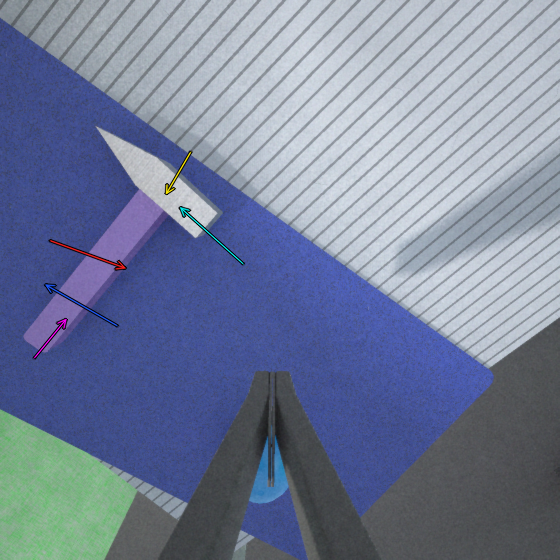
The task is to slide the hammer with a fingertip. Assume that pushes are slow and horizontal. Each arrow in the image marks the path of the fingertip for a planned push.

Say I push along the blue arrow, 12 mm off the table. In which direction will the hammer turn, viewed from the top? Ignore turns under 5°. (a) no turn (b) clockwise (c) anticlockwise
b
